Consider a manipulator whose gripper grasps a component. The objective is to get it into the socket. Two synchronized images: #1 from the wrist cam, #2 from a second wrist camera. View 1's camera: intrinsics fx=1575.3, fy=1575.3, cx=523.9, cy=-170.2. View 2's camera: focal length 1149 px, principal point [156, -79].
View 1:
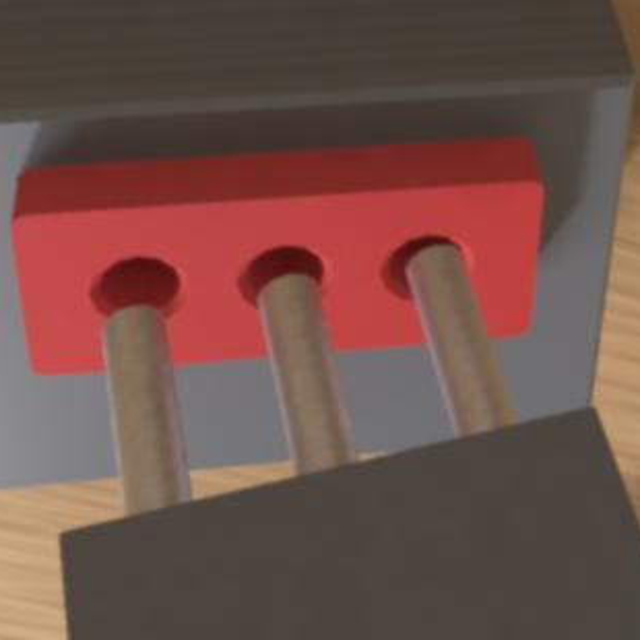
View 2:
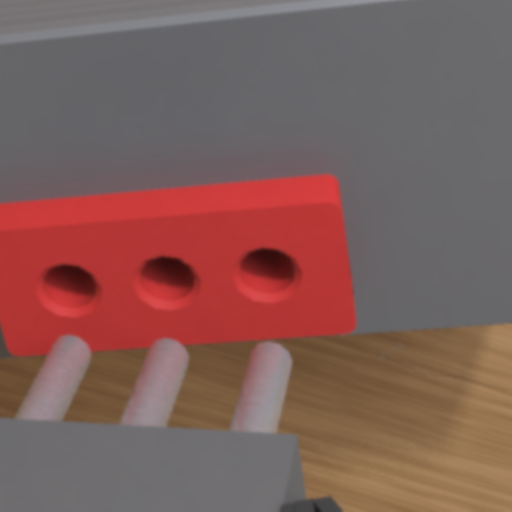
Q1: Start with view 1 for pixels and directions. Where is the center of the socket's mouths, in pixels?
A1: [285, 279]
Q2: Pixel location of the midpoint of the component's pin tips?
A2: [288, 293]
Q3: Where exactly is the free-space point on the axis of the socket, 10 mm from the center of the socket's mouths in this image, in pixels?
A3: [289, 376]
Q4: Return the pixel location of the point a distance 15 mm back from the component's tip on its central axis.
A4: [327, 464]
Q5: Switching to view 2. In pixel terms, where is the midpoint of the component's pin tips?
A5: [169, 355]
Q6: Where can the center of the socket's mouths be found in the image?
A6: [166, 283]
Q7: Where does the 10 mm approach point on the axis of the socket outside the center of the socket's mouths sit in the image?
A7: [159, 344]
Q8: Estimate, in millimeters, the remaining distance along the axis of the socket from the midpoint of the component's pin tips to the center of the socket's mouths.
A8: 6.2 mm
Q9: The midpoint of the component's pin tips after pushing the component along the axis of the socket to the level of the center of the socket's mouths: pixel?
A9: [173, 318]
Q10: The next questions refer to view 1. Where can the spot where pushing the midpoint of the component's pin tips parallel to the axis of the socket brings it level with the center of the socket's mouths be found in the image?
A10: [285, 235]
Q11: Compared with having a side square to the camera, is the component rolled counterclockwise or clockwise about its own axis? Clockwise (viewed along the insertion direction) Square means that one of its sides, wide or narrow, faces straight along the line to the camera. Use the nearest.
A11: clockwise
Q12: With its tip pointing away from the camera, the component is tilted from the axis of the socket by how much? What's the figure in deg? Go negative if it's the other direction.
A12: -7
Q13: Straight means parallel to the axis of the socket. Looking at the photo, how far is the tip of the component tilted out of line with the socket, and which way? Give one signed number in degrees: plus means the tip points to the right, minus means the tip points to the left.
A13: -9°
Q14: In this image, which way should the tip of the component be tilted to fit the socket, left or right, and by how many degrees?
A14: Right, 9 degrees
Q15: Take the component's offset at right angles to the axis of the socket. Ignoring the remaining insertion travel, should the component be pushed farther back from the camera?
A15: Yes.
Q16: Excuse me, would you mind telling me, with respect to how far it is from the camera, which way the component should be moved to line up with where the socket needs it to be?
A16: Farther from the camera
